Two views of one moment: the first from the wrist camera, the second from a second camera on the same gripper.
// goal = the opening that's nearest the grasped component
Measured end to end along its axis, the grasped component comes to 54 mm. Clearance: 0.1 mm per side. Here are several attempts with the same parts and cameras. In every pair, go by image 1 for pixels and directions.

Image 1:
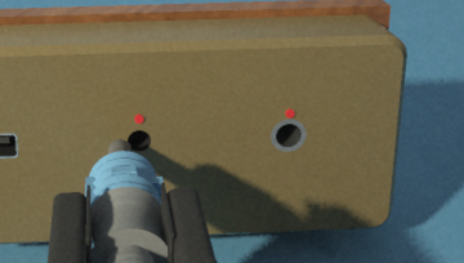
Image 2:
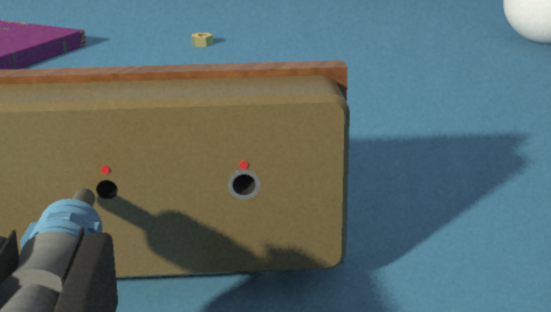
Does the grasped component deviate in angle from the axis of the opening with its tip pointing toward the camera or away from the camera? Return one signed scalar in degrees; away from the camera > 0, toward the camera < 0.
+1
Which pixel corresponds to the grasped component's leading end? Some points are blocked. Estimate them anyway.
[119, 149]
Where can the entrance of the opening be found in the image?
[139, 140]

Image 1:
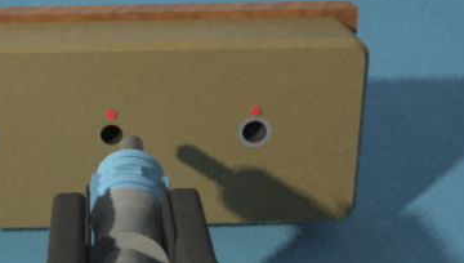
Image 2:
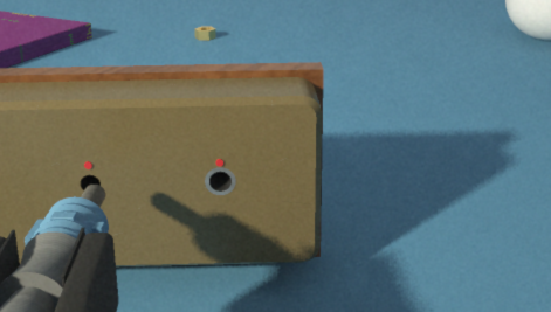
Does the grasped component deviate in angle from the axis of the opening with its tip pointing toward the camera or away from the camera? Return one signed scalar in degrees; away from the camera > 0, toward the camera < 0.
0
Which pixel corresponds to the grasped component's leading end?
[131, 145]
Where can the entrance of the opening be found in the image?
[111, 134]

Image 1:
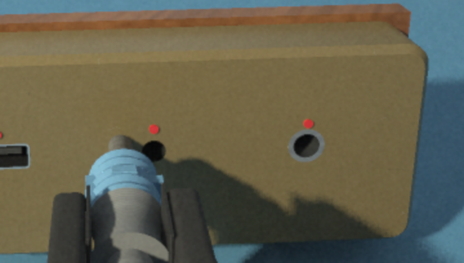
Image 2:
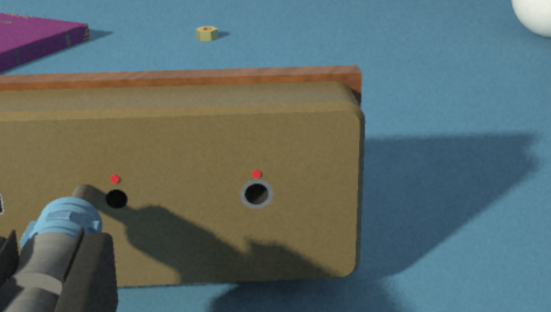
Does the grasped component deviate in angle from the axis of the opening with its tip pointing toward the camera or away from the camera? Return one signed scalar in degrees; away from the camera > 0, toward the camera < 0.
0
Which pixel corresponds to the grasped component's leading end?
[120, 144]
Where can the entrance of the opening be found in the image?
[153, 151]

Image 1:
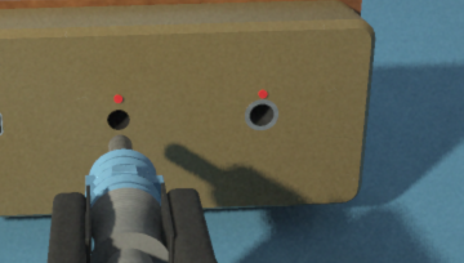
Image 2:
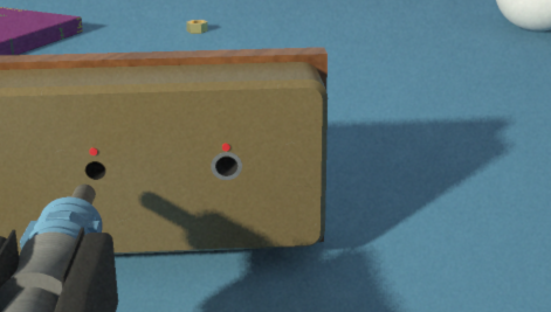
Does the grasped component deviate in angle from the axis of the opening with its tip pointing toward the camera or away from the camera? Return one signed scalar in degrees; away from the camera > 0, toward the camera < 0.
0
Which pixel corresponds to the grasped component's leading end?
[120, 144]
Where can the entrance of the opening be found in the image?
[118, 119]

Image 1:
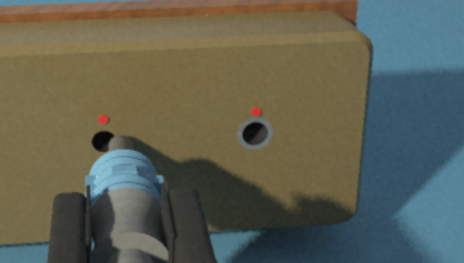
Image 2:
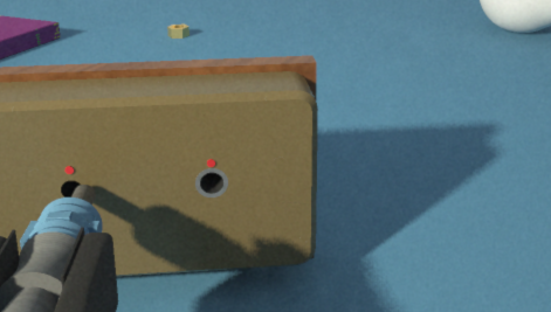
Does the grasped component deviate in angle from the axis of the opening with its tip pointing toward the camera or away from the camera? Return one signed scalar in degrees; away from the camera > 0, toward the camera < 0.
0
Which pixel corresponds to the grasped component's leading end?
[120, 145]
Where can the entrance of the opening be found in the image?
[103, 141]

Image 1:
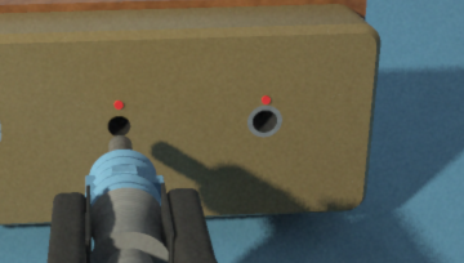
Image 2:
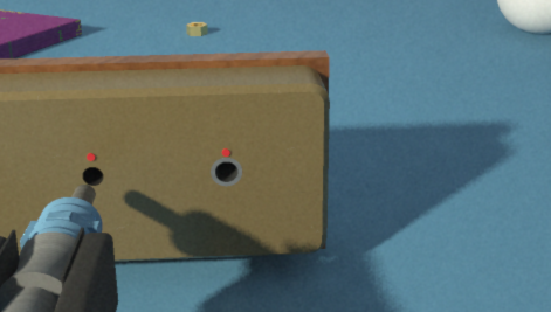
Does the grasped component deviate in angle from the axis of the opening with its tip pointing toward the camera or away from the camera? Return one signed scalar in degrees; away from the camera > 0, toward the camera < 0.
0
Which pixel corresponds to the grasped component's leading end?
[120, 145]
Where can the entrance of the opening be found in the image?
[119, 126]
